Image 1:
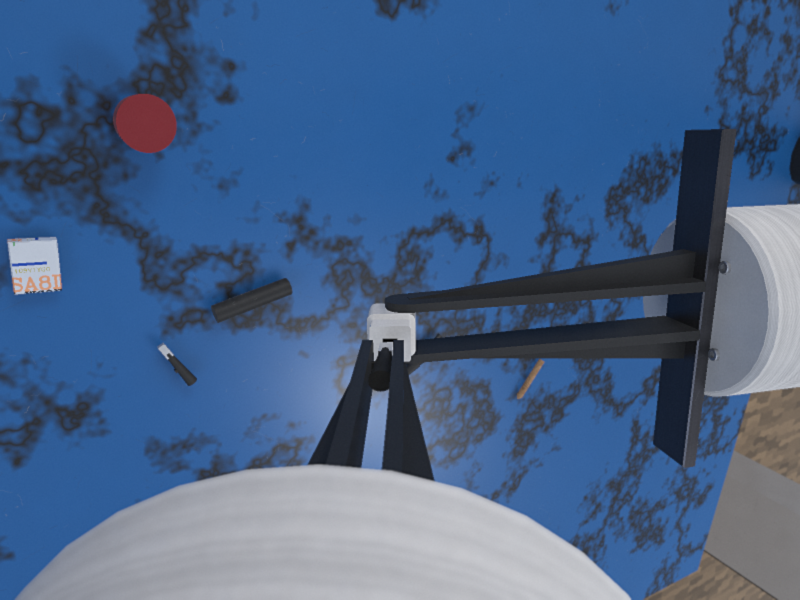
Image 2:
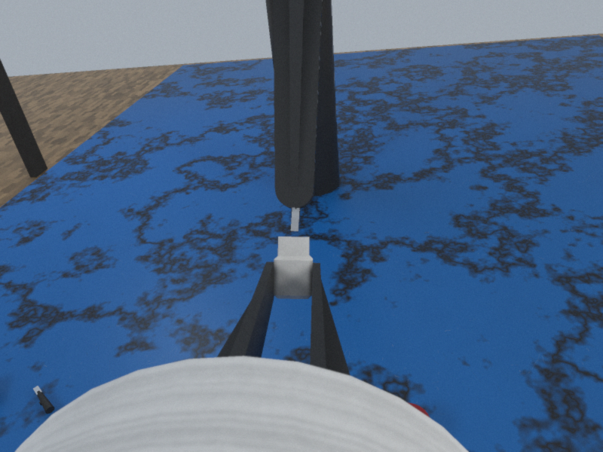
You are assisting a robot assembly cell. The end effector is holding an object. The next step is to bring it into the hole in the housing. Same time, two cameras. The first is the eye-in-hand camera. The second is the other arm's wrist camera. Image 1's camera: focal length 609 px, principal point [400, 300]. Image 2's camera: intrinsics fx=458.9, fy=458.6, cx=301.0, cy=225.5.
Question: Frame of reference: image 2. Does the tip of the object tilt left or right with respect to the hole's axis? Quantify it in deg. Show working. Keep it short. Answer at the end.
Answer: Tip at [294, 231]
10 mm back along its center line: [296, 206]
If it were straight, that would be at [294, 206]
The difference has a component of 1.1 px right
At about 2.46 px/mm, that's 1.1 / 2.46 = 0.4 mm
Its tail end leans asin(0.4 / 10) = 2° that way, so its tip points left
=> left, 2 deg
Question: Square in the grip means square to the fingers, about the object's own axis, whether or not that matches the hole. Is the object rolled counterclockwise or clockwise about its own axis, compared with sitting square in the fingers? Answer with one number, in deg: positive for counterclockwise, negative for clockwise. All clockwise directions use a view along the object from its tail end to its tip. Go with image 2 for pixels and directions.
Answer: 2
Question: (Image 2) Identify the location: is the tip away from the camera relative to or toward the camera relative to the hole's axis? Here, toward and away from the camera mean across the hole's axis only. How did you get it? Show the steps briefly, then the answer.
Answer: Image 2: tip at [294, 231], hole at [294, 236]
Image 1: tip at [386, 346], hole at [390, 344]
Let g be the gap along the axis, d the offset away from image 2's camera, and s the offset to the right in image 2
s ≈ 0.0 mm
In image 2 it looks 2.4 mm out along the axis: 1.0 g + 0.01 d = 2.4
In image 1 it looks -1.0 mm across the axis (right is positive): -0.98 d - 0.18 s = -1.0
Solving: g = 2.4 mm, d = 1.0 mm
=> away
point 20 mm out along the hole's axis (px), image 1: [387, 366]
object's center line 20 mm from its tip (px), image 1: [383, 366]
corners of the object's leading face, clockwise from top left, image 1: [379, 342], [392, 341], [393, 350], [380, 351]
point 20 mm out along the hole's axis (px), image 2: [295, 187]
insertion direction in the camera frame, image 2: [-0.02, 1.00, -0.01]
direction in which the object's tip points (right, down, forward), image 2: [-0.06, 1.00, -0.01]
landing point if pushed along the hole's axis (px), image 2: [294, 236]
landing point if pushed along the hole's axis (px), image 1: [386, 344]
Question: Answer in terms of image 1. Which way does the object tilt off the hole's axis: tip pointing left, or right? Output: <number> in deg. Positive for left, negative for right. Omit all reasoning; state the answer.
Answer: 0
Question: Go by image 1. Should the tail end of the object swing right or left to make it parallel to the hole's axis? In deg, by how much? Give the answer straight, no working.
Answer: 0 deg
